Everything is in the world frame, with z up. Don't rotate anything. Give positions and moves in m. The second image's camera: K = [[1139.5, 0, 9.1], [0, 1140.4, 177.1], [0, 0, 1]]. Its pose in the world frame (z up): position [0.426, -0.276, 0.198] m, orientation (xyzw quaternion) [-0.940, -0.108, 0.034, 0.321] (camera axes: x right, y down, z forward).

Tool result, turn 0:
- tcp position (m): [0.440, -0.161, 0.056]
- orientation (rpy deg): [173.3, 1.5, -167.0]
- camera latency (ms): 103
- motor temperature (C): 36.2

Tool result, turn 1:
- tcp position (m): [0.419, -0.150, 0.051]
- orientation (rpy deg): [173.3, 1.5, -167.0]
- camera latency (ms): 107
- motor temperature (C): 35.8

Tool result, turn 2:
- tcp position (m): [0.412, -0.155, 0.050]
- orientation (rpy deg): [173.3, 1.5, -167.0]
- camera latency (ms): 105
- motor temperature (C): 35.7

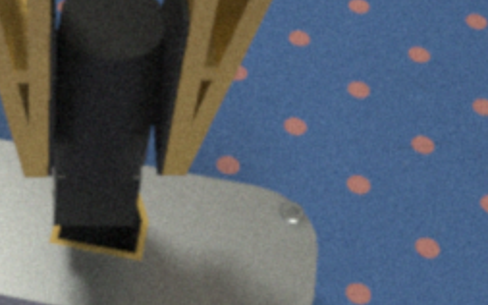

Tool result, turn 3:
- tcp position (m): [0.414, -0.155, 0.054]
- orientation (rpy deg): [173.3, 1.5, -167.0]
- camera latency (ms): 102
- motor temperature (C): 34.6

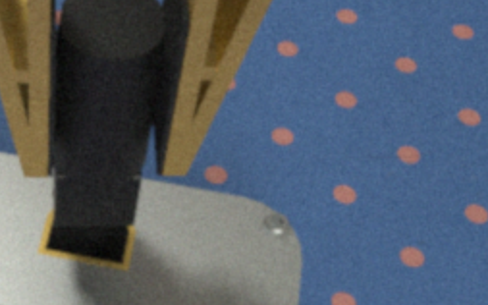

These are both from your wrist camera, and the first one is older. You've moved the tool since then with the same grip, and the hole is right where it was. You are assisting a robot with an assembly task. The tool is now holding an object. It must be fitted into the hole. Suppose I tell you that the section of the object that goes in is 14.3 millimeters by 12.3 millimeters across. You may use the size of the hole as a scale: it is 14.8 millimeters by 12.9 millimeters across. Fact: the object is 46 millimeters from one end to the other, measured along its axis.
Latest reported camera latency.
102 ms
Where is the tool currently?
[0.414, -0.155, 0.054]
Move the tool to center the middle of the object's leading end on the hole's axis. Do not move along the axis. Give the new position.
[0.414, -0.153, 0.054]
